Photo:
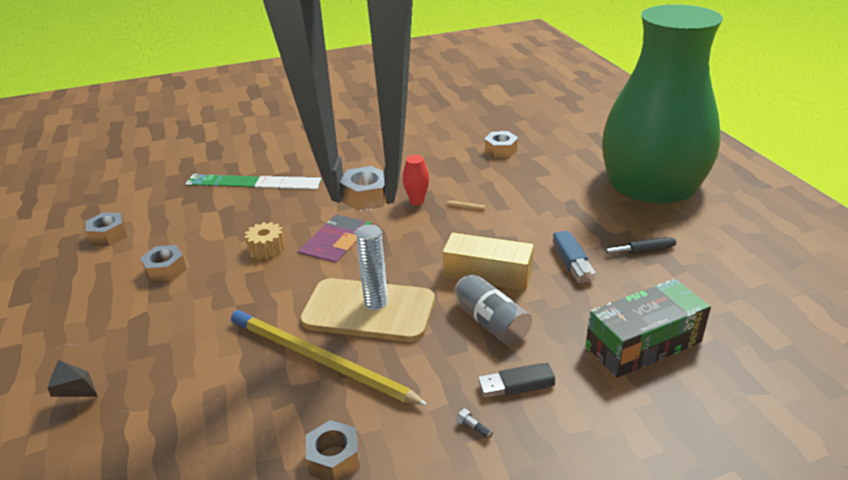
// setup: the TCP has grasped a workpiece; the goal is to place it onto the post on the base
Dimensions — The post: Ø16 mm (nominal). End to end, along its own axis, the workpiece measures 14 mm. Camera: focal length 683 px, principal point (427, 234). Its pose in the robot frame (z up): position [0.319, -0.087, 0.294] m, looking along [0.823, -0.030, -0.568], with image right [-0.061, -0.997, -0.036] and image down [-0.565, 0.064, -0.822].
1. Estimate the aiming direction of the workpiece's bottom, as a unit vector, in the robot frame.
[0.01, 0.04, -1.00]
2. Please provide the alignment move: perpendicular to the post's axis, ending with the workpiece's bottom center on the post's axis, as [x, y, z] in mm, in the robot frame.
[-2.2, 0.3, 0.0]
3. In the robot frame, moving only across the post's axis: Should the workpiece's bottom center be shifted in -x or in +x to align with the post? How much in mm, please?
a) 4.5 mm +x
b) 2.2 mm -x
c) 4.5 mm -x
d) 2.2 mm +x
b
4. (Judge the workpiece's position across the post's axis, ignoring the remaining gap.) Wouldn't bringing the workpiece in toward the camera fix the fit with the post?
Yes
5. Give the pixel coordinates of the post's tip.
(368, 231)
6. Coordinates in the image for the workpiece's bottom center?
(365, 198)
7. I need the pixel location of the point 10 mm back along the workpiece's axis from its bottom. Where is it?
(364, 183)
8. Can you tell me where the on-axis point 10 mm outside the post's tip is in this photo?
(367, 217)
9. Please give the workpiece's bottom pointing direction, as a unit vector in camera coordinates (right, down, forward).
[-0.01, 0.82, 0.57]
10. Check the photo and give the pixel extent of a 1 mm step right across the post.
1.7
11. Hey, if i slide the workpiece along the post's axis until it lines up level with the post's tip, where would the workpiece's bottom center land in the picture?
(368, 229)
